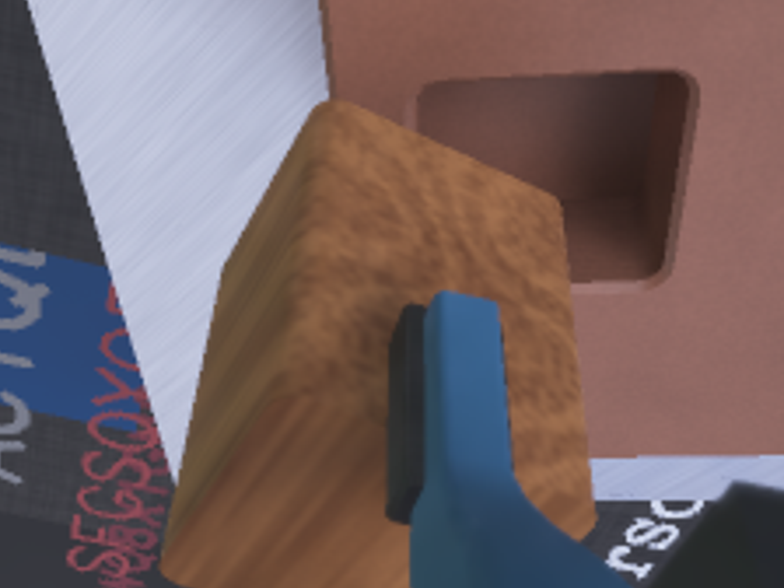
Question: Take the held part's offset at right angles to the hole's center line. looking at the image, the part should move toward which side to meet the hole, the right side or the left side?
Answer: the right side

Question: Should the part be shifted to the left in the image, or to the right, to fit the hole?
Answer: It should be shifted to the right.

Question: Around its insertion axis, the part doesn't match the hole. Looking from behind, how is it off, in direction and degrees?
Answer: Clockwise by 31°

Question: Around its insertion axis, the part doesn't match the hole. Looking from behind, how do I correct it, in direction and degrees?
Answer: Counter-clockwise by 31°

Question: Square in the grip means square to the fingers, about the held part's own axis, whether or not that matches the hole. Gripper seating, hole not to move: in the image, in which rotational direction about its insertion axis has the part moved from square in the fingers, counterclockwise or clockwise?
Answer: Clockwise

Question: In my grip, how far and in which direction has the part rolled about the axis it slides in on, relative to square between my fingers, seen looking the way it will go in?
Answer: 13° clockwise

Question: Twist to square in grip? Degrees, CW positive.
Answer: -13°
